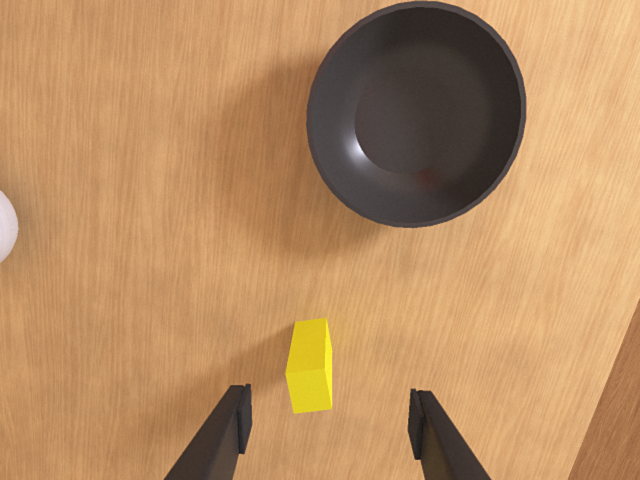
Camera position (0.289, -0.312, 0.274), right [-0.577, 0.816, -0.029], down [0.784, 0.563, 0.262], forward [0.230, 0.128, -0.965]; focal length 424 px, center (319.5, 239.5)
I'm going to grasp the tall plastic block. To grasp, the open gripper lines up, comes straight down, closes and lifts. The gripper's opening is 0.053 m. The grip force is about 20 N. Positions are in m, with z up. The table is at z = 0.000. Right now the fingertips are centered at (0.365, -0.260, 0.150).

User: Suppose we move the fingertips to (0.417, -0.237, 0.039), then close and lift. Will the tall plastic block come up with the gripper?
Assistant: Yes

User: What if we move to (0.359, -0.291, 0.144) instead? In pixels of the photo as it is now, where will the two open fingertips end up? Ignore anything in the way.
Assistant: (185, 334) and (341, 337)

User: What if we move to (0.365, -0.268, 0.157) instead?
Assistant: (226, 405) and (392, 410)

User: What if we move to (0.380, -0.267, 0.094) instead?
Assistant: (243, 343) and (355, 346)

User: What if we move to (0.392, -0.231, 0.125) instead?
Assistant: (283, 447) and (411, 451)

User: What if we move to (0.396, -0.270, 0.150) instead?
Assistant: (179, 451) and (329, 456)

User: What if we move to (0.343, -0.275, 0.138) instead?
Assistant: (253, 317) and (405, 321)
